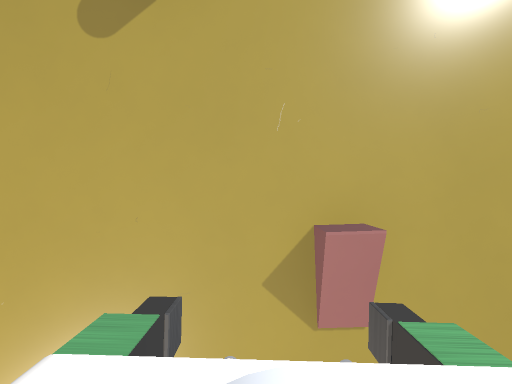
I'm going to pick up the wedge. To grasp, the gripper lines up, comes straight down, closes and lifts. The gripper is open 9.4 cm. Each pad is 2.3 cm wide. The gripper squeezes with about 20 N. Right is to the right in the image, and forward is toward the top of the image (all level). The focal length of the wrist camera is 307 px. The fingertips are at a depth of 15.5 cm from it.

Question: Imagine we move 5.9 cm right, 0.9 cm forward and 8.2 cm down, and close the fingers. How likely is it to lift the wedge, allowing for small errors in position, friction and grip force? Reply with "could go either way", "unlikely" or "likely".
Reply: likely

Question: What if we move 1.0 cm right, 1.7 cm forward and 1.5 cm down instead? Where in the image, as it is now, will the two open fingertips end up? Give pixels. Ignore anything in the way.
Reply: [206, 278] and [376, 282]

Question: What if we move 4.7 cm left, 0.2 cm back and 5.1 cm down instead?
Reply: [130, 290] and [270, 294]

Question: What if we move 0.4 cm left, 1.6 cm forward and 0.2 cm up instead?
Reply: [173, 289] and [362, 294]

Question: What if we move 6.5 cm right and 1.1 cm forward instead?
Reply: [311, 297] and [498, 302]

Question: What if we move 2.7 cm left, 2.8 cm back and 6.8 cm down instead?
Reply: [168, 319] and [297, 323]

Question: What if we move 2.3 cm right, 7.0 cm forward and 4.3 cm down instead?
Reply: [233, 183] and [379, 186]
